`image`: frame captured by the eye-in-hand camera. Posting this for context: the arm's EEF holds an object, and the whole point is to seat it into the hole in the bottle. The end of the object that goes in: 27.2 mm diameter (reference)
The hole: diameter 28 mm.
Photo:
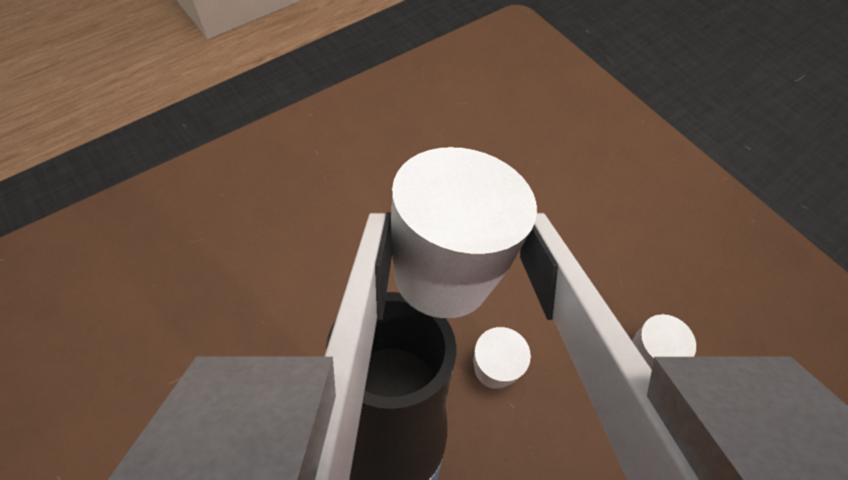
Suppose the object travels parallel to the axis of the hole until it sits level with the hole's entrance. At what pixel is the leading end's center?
[435, 324]

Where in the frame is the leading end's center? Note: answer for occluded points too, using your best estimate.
[442, 277]

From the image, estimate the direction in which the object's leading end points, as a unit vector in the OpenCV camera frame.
[-0.14, 0.63, 0.77]

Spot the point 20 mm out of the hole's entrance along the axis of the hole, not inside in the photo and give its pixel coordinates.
[393, 303]

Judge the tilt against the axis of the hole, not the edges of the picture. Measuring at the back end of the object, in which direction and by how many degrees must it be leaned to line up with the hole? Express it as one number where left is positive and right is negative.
+5°

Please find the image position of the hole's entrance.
[391, 345]

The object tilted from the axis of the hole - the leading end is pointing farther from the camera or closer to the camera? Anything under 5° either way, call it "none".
none

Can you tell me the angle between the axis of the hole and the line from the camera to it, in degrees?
29°

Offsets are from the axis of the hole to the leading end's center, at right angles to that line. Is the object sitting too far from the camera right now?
Yes

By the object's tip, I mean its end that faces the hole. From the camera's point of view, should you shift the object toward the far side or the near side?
The near side

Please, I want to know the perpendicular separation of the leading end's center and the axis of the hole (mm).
13.2 mm
